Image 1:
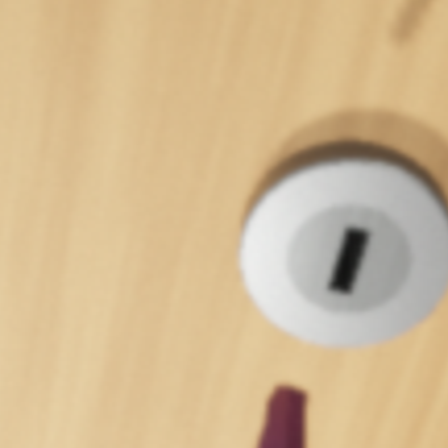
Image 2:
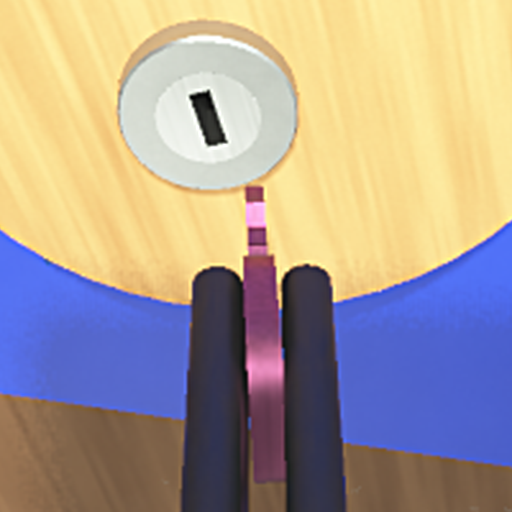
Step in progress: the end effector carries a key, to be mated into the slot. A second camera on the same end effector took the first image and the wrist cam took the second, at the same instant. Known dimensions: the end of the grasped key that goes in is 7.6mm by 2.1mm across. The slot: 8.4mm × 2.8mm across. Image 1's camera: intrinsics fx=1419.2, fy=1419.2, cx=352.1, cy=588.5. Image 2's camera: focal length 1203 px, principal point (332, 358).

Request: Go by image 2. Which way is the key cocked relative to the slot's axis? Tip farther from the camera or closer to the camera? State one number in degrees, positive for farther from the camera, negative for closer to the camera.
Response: 1
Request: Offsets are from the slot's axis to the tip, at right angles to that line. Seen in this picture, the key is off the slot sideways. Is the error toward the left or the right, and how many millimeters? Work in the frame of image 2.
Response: Toward the right, 5.6 mm
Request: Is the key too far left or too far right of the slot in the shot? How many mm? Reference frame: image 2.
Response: Right, 5.6 mm
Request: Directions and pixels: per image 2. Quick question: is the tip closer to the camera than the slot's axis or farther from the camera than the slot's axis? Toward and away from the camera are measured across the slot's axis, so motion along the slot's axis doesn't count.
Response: closer
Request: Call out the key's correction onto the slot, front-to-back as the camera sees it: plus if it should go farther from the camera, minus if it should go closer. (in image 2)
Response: +4.6 mm
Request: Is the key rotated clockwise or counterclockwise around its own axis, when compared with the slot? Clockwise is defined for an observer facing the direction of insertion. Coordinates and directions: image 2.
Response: clockwise
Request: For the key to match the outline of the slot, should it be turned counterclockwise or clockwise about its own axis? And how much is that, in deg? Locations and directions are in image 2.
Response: 13° counterclockwise
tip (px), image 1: (281, 395)
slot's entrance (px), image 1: (348, 260)
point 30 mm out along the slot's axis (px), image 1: (358, 439)
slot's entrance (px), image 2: (208, 118)
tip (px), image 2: (254, 194)
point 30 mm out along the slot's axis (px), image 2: (204, 271)
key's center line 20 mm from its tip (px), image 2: (260, 311)
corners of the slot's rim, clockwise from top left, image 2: (188, 94), (209, 89), (227, 142), (207, 147)
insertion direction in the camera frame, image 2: [-0.06, -0.71, 0.70]
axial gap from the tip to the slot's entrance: 21.9 mm
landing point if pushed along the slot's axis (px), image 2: (252, 88)
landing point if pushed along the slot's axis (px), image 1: (282, 270)
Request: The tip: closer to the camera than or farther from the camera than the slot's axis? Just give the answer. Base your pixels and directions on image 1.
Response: farther
